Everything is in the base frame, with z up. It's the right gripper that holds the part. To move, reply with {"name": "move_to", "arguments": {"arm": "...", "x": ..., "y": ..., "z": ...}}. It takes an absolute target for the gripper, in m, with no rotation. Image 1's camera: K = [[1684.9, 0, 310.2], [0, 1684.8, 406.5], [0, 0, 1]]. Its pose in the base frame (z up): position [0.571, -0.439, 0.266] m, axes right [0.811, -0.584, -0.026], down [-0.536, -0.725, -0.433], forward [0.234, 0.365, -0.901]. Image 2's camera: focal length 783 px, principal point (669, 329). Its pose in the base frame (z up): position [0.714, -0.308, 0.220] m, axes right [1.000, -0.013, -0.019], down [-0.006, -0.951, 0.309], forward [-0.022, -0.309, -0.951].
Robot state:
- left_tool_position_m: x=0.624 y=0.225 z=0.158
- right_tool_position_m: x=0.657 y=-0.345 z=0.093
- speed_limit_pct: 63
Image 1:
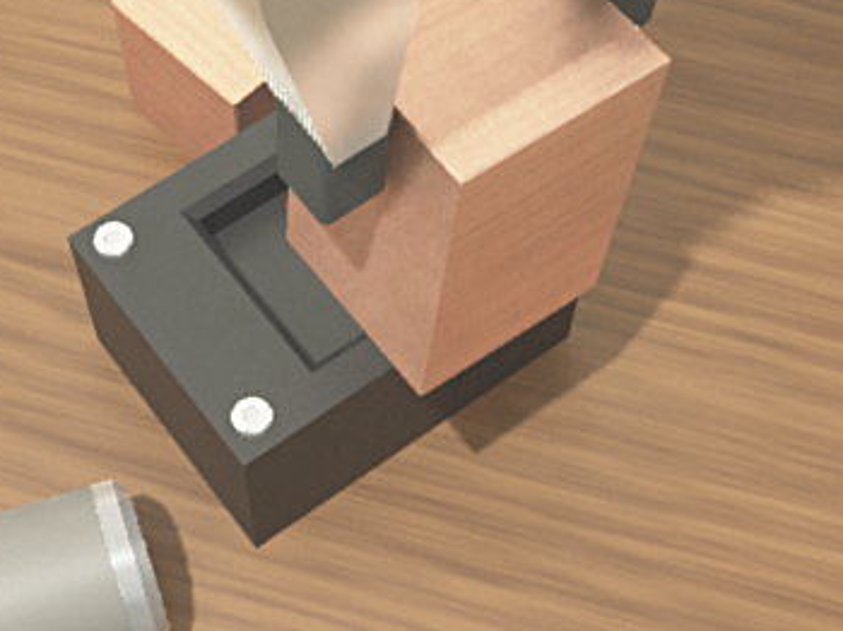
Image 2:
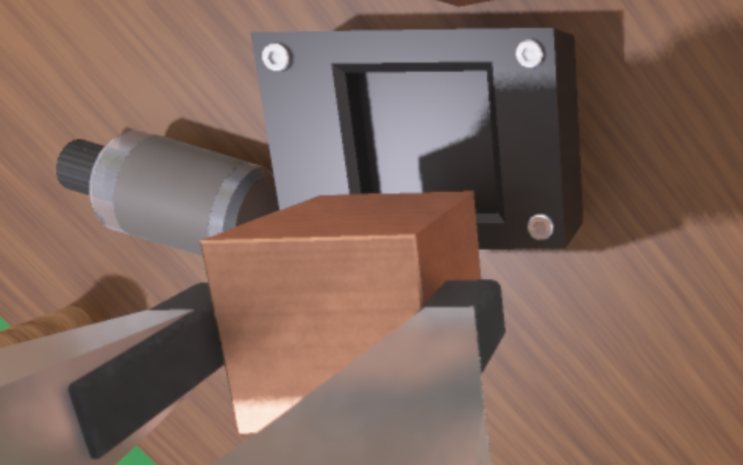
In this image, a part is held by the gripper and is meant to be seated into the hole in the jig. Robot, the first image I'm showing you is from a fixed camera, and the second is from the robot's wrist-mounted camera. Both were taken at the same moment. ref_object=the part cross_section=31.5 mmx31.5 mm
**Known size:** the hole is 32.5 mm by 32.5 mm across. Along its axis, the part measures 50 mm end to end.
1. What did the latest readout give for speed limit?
63%
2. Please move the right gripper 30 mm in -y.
{"name": "move_to", "arguments": {"arm": "right", "x": 0.657, "y": -0.375, "z": 0.093}}
